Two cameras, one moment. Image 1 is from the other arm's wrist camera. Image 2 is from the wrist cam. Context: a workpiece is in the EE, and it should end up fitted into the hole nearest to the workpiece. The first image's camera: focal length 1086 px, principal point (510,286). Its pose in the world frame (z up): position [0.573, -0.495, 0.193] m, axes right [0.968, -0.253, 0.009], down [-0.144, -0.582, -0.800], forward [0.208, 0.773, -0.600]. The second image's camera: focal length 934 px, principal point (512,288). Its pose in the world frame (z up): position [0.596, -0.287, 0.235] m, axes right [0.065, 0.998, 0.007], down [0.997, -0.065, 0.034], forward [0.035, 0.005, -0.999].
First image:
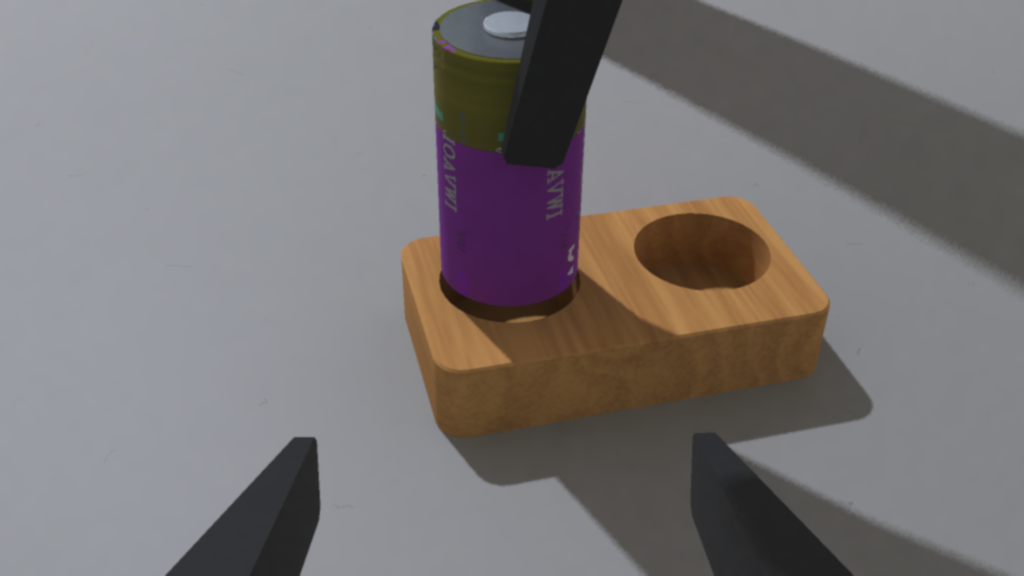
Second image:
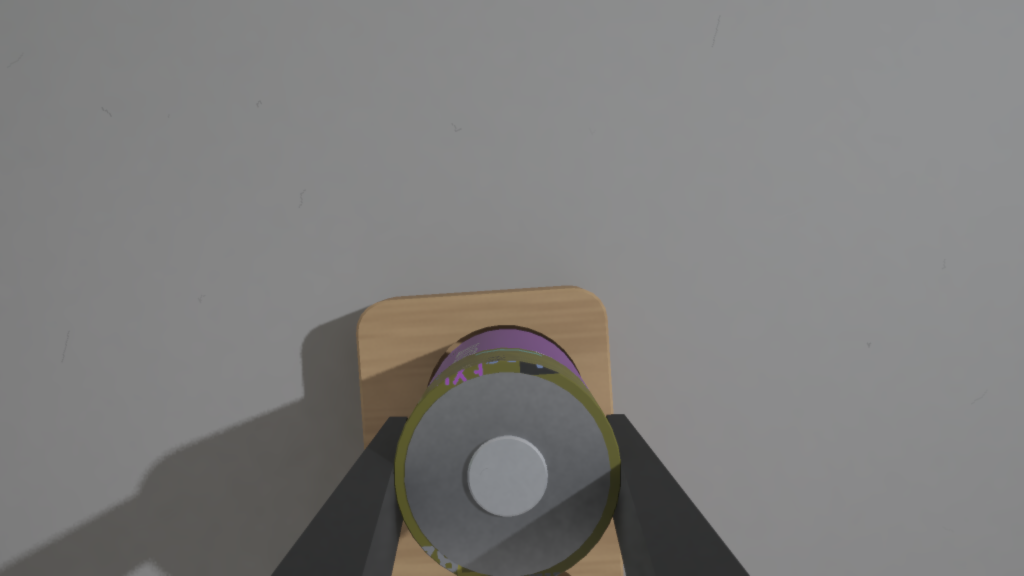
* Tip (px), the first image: (509,265)
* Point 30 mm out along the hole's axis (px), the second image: (505,431)
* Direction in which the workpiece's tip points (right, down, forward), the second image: [-0.01, -0.03, 1.00]
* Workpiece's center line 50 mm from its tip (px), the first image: (510,76)
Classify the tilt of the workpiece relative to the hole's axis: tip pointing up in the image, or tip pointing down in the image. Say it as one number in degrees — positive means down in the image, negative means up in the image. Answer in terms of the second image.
0.2
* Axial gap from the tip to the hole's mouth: 4 mm
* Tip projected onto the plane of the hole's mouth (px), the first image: (509,277)
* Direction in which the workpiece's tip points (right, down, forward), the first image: [-0.01, 0.80, 0.60]
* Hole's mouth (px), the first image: (509,278)
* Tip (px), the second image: (507,407)
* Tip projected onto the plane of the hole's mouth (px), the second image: (507,404)
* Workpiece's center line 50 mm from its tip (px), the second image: (507,458)
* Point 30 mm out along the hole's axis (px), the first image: (511,172)
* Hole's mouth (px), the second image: (505,405)
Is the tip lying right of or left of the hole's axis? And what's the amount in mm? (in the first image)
0 mm
